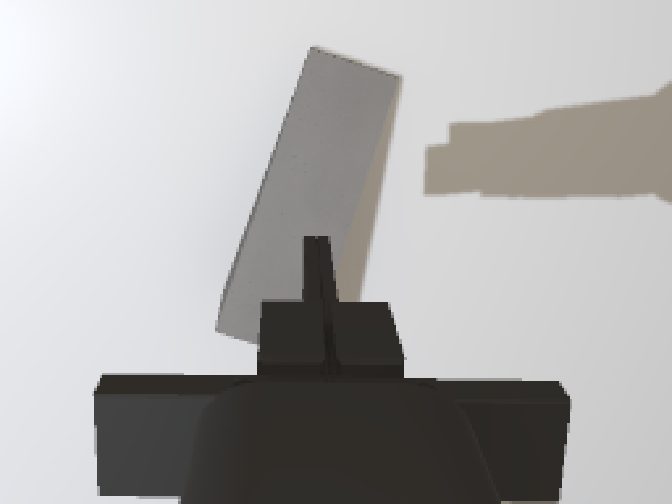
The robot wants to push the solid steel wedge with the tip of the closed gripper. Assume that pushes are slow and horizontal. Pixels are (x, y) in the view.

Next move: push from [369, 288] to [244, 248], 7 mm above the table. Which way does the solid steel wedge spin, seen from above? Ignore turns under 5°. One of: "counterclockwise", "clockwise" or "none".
clockwise

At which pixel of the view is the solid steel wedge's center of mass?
[295, 229]
